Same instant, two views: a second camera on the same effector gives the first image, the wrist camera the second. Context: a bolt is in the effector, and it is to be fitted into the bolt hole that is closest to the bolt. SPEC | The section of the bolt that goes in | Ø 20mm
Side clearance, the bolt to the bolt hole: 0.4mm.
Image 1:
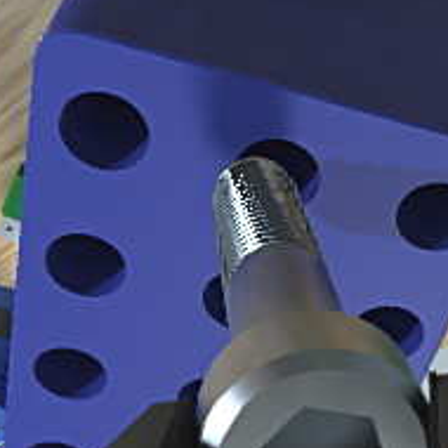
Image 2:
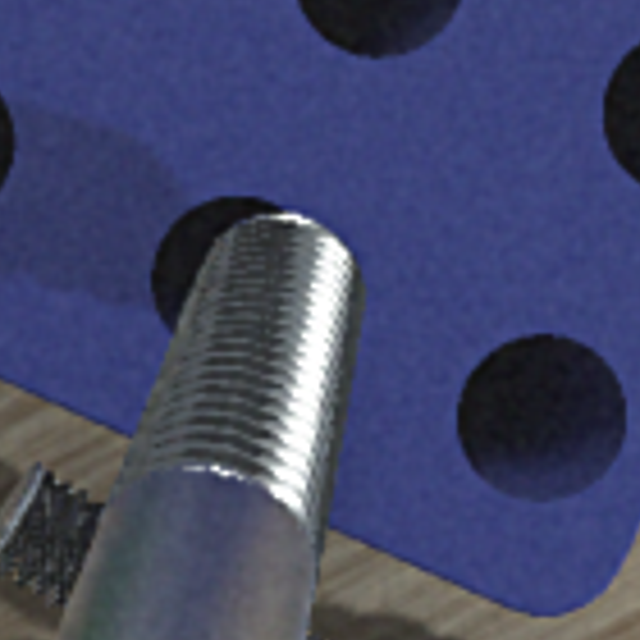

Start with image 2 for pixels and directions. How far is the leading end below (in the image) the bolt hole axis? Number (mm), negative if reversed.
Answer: 0

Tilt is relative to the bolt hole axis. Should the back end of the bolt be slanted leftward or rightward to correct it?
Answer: It should be slanted rightward.

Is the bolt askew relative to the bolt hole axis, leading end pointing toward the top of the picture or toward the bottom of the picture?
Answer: up

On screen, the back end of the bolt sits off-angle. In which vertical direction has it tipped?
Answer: Down
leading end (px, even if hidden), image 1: [254, 196]
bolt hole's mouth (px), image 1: [277, 176]
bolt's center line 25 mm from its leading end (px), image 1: [263, 230]
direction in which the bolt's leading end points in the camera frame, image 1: [-0.19, -0.42, 0.89]
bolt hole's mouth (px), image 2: [236, 280]
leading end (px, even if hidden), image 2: [282, 288]
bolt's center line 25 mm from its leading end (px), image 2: [256, 378]
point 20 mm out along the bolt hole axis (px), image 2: [251, 300]
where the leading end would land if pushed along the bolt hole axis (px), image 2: [275, 280]
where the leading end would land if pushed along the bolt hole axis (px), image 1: [257, 178]

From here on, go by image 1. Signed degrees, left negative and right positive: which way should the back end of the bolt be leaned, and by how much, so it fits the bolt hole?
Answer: -6.7°

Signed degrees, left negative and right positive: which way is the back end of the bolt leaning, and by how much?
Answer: +6.7°
